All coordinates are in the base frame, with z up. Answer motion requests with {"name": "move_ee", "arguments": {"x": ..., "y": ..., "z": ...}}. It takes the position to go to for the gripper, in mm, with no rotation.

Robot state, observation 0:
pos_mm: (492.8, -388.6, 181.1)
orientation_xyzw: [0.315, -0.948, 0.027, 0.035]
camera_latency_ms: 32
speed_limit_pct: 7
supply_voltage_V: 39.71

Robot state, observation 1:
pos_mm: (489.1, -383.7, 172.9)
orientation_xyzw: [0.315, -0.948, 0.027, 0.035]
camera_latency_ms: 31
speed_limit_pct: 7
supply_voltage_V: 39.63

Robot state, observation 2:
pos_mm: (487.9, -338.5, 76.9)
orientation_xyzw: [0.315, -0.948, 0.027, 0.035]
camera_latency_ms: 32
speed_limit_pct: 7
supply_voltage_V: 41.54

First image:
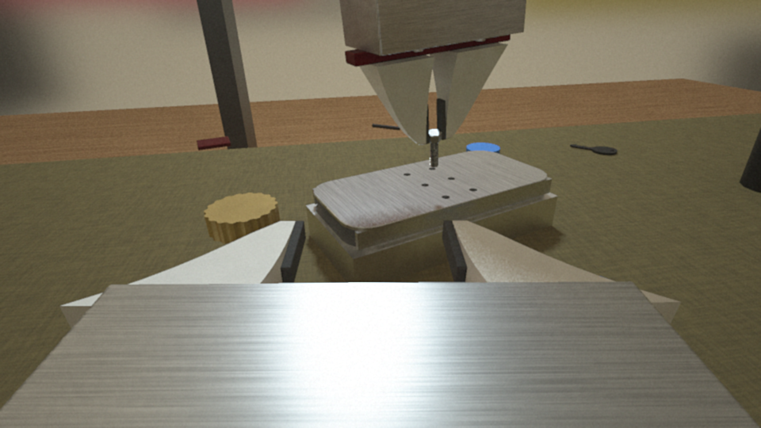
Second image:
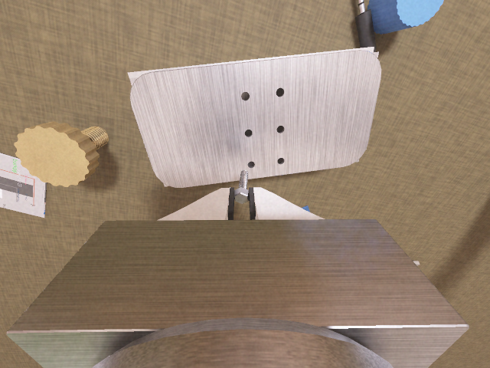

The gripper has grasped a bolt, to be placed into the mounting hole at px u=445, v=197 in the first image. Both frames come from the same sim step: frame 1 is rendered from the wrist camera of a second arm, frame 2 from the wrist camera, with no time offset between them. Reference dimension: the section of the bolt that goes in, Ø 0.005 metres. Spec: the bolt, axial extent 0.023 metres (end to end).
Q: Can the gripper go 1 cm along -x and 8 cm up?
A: {"name": "move_ee", "arguments": {"x": 477.9, "y": -338.5, "z": 156.9}}
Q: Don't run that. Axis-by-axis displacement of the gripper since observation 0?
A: (-4.9, 50.1, -104.2)
